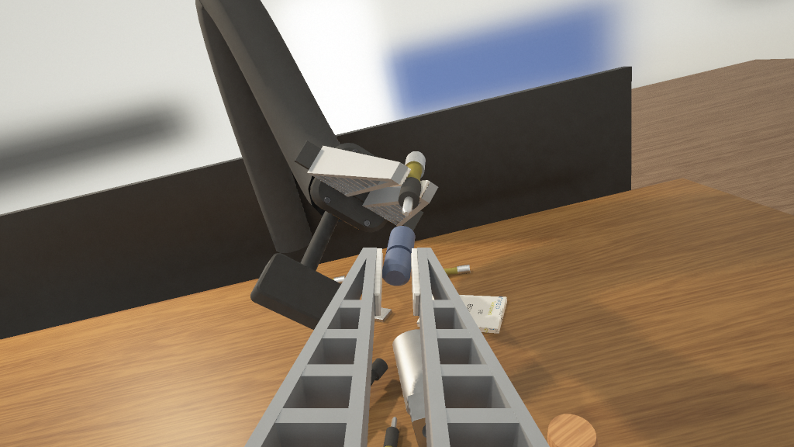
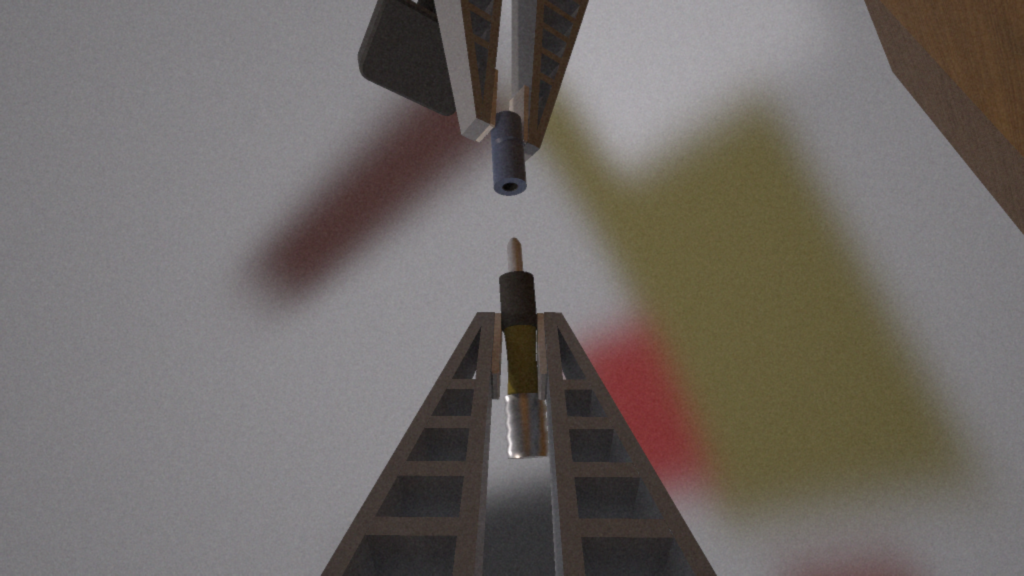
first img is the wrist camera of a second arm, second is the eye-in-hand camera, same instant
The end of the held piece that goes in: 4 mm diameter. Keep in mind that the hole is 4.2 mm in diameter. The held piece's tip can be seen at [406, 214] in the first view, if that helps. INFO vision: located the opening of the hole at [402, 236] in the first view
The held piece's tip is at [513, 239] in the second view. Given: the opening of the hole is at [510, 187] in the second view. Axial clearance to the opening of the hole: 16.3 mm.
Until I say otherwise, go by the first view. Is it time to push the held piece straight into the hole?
Yes. It's lined up and straight, so guide it straight in.
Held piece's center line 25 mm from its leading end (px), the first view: [411, 186]
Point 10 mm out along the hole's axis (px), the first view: [405, 222]
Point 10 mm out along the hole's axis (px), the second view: [512, 218]
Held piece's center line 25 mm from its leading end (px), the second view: [519, 328]
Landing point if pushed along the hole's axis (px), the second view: [510, 186]
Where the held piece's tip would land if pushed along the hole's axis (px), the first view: [402, 236]
